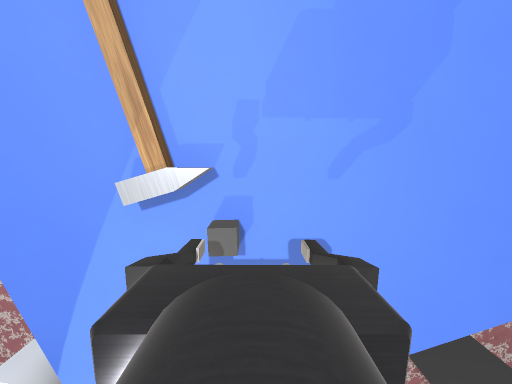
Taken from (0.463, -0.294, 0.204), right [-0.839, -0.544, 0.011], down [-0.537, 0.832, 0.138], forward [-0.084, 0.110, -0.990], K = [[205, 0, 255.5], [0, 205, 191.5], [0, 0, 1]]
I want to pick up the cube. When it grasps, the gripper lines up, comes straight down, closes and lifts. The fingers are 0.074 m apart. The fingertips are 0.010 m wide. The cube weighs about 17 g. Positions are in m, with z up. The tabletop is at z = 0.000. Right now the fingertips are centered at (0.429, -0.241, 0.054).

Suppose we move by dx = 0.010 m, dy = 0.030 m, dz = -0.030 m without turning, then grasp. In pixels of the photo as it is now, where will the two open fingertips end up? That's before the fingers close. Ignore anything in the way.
(186, 253) and (266, 253)

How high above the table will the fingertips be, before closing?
0.023 m

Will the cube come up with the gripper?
Yes.

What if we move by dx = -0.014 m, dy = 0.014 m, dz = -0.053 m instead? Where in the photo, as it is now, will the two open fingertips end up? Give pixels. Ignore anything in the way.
(221, 243) and (292, 243)

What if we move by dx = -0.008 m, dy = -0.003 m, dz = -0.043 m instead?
(224, 229) and (299, 229)

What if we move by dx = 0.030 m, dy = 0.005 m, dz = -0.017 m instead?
(176, 223) and (264, 224)

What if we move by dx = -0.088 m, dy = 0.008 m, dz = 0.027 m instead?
(301, 336) and (409, 336)

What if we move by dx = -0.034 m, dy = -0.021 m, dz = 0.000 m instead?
(256, 246) and (351, 246)

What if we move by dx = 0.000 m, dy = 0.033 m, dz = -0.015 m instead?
(189, 269) and (275, 269)

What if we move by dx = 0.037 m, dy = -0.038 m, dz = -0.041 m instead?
(201, 174) and (281, 175)
